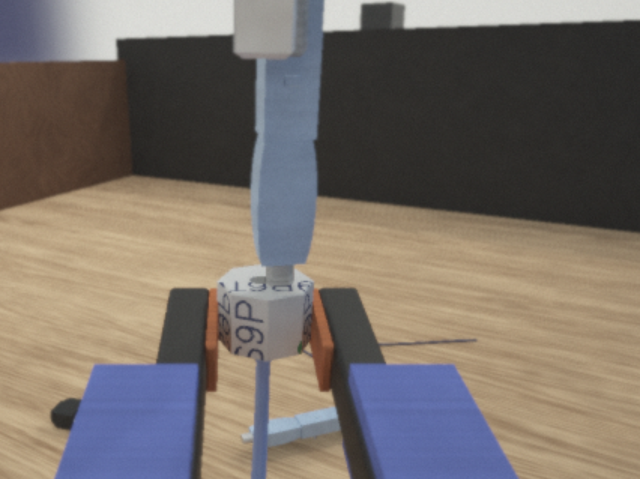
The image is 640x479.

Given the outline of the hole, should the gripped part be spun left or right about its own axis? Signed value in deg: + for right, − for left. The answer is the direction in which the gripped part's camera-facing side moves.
-8

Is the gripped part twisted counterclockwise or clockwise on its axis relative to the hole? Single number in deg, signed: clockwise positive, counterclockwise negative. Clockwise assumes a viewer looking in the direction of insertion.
-8

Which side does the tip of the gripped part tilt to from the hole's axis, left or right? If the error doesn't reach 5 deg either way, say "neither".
neither

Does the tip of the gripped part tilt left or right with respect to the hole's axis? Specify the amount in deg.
0 deg

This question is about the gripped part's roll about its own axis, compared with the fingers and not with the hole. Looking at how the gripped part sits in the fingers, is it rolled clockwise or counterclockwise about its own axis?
Counterclockwise

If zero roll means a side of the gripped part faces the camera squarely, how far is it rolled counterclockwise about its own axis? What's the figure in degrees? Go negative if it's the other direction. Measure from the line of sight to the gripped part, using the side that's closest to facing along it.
13

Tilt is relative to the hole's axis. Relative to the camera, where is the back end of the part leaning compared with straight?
Toward the camera

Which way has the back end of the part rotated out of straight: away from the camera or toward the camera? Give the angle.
Toward the camera, 7°

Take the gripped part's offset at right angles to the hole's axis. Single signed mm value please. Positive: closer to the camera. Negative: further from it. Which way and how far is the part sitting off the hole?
2

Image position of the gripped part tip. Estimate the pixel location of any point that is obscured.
[279, 281]

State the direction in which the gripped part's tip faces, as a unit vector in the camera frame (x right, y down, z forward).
[0.00, 0.91, 0.42]

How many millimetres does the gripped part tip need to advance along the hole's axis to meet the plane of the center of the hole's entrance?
0 mm

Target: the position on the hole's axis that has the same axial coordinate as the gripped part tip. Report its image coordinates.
[264, 278]

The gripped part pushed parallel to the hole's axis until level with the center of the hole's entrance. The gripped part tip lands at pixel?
[279, 283]
